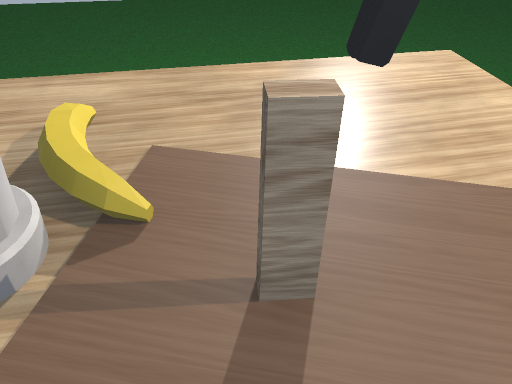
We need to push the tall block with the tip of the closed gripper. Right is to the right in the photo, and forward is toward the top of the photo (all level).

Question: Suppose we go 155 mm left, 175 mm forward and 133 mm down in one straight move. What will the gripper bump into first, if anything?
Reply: The banana
